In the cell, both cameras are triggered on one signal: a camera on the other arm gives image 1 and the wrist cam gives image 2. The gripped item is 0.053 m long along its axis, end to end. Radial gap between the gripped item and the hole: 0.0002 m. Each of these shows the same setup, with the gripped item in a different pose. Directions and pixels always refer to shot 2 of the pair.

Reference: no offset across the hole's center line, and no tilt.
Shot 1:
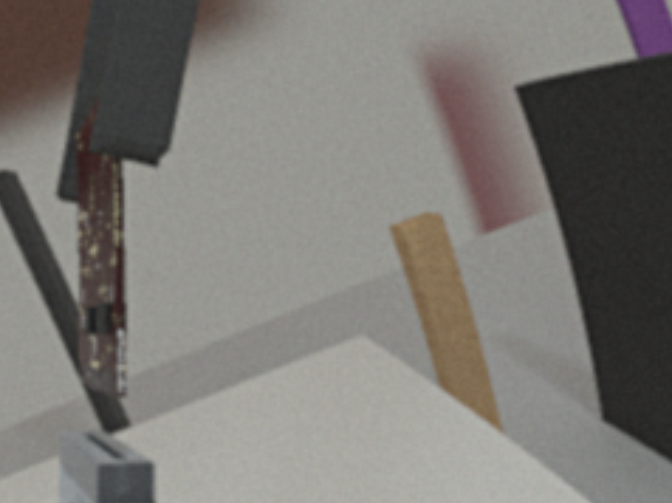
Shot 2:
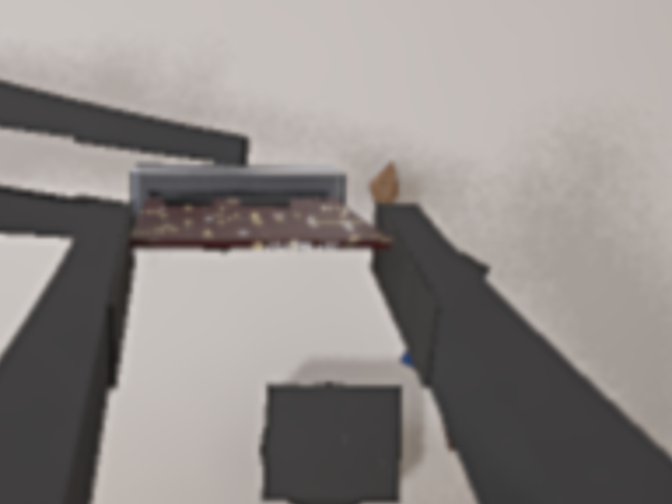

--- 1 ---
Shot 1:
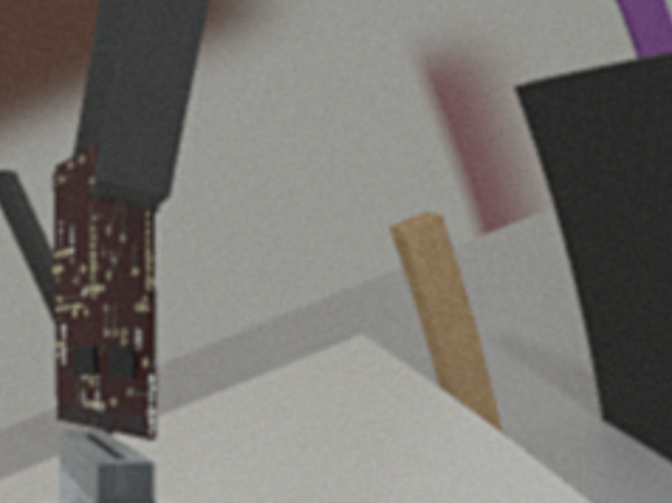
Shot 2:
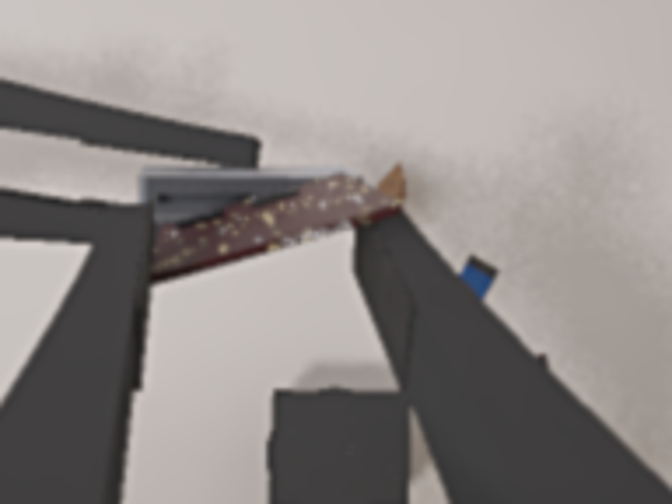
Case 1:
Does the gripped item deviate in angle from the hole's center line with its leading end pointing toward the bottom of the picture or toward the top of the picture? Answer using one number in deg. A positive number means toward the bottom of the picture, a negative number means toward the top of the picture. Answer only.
0
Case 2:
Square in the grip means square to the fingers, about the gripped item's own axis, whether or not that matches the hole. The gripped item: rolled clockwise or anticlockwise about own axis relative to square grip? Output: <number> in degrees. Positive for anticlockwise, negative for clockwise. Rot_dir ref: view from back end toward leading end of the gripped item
17
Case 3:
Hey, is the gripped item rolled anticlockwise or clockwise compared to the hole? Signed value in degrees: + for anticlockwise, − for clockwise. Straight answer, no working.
17
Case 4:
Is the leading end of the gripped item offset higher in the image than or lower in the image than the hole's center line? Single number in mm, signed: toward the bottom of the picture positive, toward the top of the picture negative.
0
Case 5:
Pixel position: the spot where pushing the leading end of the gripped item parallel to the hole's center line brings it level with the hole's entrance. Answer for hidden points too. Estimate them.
(252, 200)
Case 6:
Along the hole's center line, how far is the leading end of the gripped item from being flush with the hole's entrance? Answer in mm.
3 mm

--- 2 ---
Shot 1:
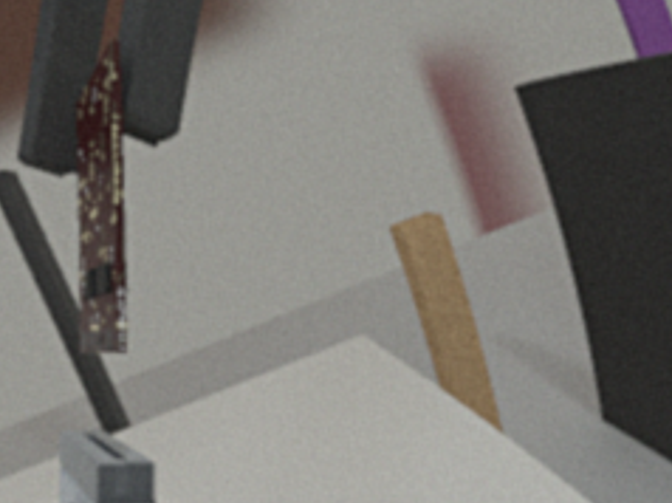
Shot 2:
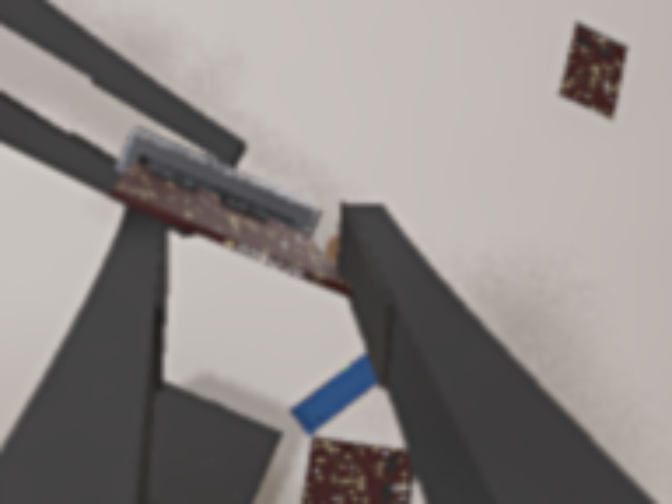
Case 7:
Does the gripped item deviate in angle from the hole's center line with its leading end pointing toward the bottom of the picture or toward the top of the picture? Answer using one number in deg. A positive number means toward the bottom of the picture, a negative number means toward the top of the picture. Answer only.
0
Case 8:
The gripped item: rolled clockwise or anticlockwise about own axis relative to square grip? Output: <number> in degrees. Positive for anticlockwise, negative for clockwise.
-23
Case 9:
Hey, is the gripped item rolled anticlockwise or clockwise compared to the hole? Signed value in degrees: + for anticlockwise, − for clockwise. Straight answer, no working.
0
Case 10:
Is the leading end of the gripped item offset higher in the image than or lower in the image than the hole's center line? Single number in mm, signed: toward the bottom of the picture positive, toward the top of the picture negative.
0
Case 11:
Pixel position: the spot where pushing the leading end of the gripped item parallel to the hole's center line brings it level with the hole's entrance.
(218, 192)
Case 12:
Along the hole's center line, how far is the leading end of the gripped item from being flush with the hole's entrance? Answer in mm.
17 mm

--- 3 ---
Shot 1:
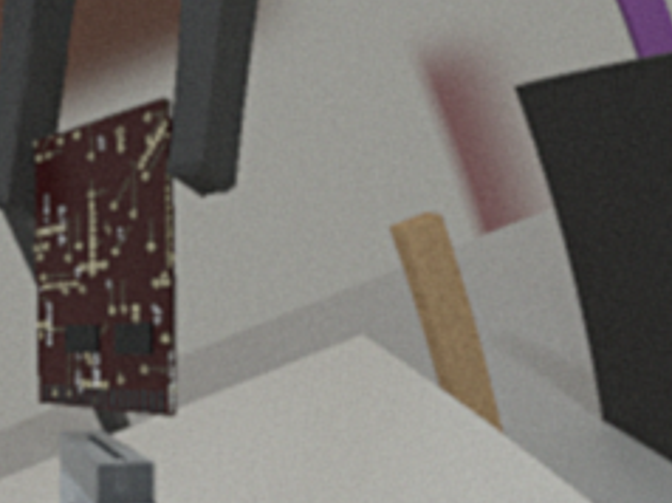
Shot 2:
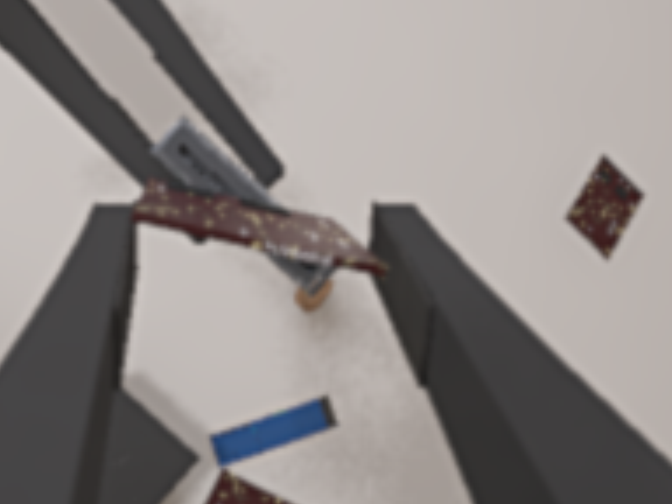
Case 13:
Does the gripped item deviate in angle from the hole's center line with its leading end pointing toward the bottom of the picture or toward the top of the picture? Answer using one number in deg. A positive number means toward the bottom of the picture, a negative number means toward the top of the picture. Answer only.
0
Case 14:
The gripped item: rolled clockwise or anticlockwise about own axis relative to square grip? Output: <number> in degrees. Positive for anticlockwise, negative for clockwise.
-12
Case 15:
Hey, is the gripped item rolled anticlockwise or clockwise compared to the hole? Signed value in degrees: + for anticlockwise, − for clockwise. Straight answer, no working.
29
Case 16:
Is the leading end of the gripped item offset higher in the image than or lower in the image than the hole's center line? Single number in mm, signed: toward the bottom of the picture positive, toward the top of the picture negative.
-2
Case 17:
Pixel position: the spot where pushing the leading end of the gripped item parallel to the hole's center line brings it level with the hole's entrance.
(239, 198)
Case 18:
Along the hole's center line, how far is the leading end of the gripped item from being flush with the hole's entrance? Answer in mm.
7 mm

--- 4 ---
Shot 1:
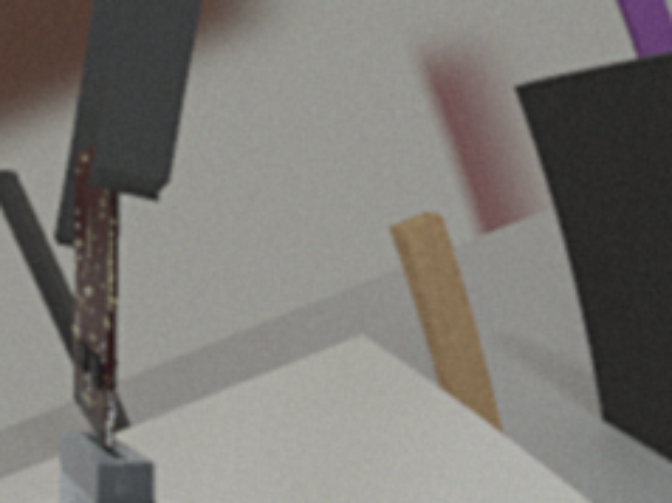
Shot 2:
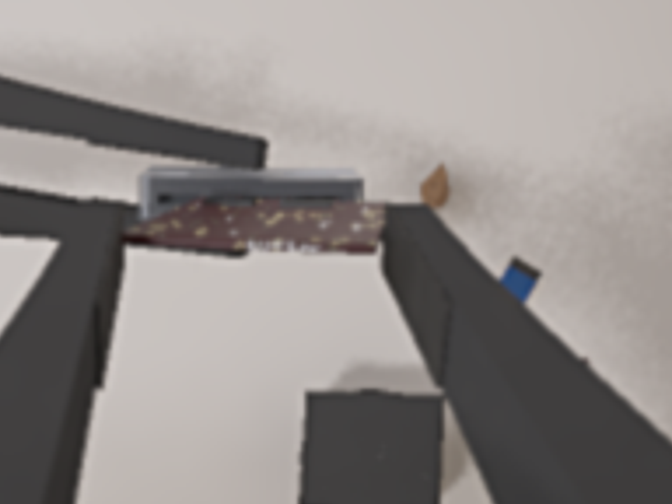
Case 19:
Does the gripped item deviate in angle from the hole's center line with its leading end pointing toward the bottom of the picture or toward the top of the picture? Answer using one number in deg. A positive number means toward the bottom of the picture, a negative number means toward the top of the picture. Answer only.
0
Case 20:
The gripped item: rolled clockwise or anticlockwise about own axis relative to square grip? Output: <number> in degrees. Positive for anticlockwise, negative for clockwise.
0
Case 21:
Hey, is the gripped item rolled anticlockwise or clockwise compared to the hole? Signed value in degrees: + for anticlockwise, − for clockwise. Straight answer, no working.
0
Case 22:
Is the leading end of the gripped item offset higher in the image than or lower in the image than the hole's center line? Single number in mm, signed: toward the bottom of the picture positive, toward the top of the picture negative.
0
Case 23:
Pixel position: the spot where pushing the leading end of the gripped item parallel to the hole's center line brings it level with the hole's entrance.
(295, 200)
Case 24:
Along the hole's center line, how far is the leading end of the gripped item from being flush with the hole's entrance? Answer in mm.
3 mm

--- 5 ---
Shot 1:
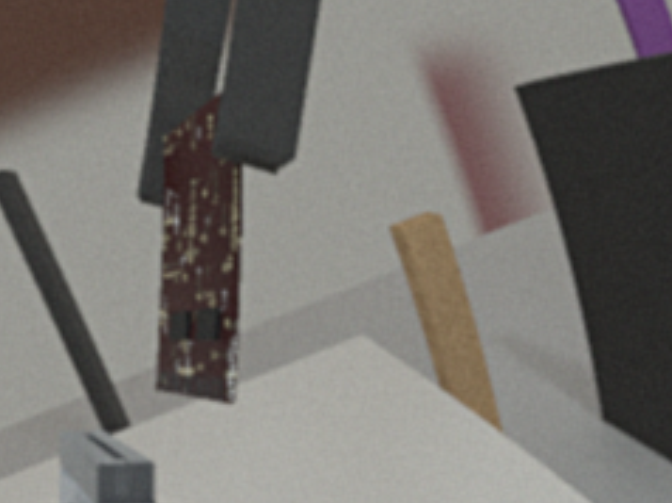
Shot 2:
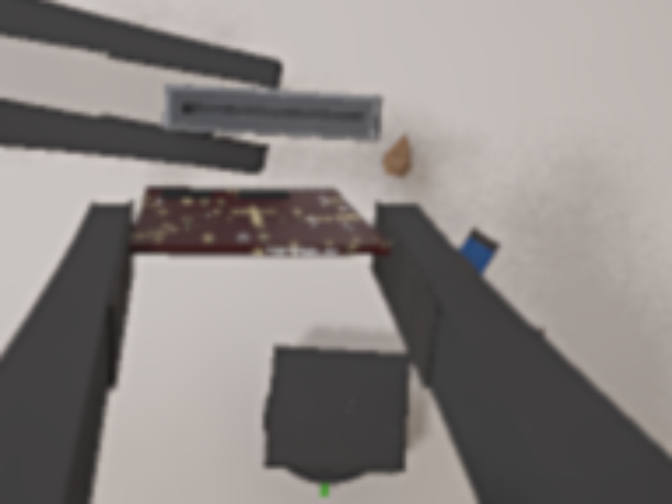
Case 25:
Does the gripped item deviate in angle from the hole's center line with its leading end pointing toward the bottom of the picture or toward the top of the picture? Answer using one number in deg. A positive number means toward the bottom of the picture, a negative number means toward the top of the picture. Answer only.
-3
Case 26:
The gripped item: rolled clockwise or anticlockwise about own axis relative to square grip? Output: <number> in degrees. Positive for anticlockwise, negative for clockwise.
0
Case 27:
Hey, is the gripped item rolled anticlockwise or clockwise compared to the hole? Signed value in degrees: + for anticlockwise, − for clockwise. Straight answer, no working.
3
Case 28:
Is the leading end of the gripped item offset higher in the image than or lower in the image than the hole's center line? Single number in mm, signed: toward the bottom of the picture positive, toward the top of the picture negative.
15
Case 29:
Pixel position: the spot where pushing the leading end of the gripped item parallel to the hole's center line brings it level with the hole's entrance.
(237, 186)
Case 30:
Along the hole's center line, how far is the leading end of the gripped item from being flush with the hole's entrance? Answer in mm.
9 mm
